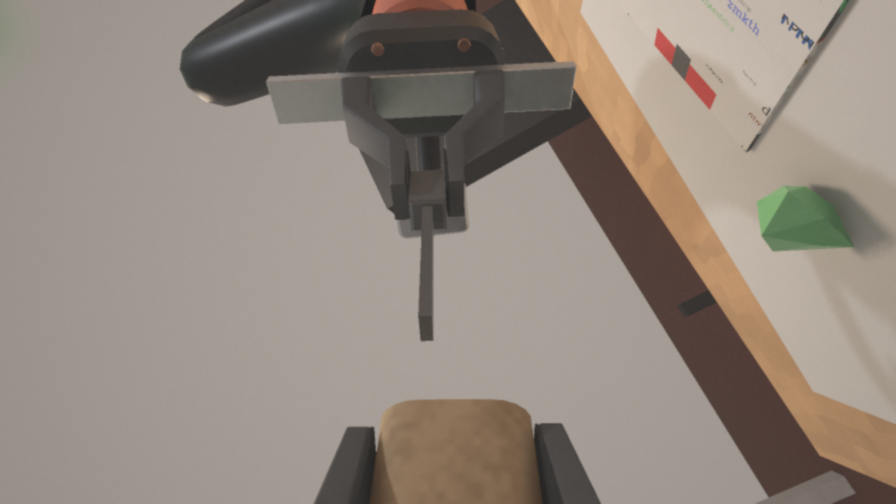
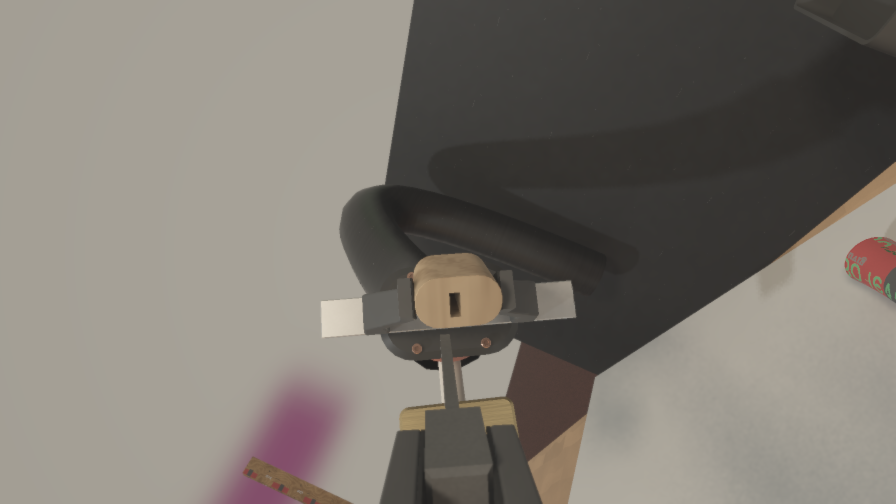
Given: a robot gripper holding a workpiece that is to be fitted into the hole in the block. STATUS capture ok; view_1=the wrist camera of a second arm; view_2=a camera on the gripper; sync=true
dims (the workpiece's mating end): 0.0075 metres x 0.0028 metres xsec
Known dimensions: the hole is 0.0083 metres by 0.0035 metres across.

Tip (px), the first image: (425, 328)
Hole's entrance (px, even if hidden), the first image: (449, 421)
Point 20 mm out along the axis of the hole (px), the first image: (450, 338)
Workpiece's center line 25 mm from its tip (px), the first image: (427, 256)
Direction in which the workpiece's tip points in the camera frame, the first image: [0.02, 0.60, -0.80]
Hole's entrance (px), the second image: (455, 304)
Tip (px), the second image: (445, 346)
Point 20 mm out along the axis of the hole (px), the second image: (462, 328)
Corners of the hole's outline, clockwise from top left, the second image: (449, 293), (460, 292), (461, 316), (450, 317)
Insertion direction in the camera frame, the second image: [-0.09, -0.22, 0.97]
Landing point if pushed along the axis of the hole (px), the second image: (441, 324)
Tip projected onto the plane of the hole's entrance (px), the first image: (420, 403)

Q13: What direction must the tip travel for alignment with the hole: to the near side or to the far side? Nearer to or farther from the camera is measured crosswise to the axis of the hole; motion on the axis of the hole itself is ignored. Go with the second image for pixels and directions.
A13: Near side

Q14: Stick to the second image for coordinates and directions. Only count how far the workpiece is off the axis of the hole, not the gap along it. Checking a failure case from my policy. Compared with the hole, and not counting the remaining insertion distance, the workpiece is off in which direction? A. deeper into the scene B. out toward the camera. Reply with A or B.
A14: A

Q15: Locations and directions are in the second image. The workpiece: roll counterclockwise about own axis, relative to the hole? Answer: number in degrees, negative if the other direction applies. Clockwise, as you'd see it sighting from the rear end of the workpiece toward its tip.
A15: 0

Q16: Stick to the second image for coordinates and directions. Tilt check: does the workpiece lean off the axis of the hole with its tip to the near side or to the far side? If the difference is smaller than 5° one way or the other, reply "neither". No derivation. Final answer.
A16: neither

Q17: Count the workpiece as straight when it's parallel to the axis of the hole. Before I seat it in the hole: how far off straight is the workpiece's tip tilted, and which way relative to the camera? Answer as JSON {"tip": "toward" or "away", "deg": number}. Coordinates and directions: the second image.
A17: {"tip": "away", "deg": 3}
